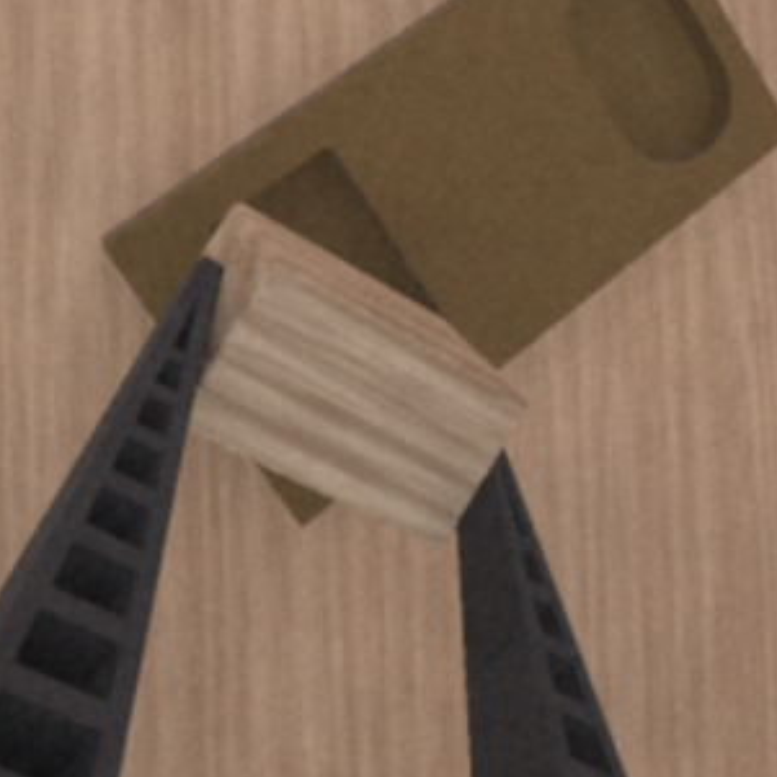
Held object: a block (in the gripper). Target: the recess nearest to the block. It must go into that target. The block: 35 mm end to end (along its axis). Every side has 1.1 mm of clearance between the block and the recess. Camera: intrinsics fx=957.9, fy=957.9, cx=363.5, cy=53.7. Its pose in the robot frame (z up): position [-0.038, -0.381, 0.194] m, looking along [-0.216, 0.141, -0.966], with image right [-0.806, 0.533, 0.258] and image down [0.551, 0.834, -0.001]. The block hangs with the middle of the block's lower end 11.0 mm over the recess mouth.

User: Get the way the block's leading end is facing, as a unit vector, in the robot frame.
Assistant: [-0.02, -0.11, -0.99]

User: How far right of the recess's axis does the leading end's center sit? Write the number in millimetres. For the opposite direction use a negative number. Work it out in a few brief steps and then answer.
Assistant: Leading end at (307, 325), recess at (340, 291)
Gap along the axis ≈ 11.0 mm
Pushed straight in, it lands at (295, 310)
Its miss has a component of 44.4 px left
Scale that way ≈ 5.04 px/mm
Offset = 44.4 / 5.04 = 8.8 mm
So: -8.8

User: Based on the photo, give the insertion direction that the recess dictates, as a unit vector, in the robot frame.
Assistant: [0.00, 0.00, -1.00]

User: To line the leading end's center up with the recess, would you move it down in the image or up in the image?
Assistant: Up

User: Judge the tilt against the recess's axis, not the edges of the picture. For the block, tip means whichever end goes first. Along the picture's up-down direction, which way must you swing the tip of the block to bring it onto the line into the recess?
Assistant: Downward

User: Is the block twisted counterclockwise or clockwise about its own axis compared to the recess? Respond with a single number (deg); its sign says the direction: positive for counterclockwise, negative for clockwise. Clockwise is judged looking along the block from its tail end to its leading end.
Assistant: +24

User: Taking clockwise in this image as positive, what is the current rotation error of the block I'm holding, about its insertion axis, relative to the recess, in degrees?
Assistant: -24°

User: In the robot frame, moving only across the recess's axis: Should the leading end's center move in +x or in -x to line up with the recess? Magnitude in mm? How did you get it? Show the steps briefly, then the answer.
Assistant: Move right ≈ 8.8 mm, along [-0.83, 0.55, 0.00]
Move down in the image ≈ -3.0 mm, along [0.55, 0.83, 0.00]
x: 8.8 × -0.83 + -3.0 × 0.55 = -9.0 mm
So: -x, 9.0 mm
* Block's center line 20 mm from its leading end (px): (336, 371)
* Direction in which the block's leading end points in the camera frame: [-0.29, -0.10, 0.95]
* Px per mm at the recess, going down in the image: 5.1
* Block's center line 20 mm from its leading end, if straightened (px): (332, 359)
